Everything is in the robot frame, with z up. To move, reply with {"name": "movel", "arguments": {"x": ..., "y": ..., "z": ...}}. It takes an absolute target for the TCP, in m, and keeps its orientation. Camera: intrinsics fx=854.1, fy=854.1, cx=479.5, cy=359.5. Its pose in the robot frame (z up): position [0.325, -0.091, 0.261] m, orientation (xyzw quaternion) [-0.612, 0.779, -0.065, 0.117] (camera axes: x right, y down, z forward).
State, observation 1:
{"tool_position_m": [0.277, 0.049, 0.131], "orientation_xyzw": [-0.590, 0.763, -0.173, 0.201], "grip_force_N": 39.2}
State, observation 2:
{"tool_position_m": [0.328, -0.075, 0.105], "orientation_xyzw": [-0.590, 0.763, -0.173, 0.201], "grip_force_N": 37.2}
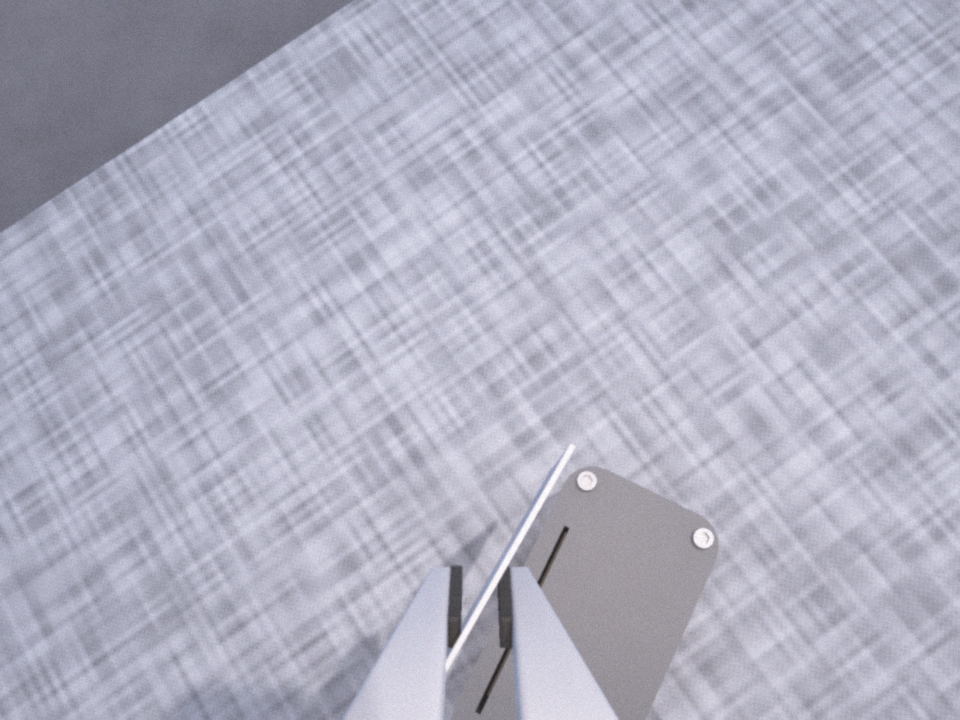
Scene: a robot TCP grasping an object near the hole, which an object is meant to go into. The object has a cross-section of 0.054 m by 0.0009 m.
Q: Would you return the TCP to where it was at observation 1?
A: {"name": "movel", "arguments": {"x": 0.277, "y": 0.049, "z": 0.131}}
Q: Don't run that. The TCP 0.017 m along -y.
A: {"name": "movel", "arguments": {"x": 0.328, "y": -0.092, "z": 0.105}}
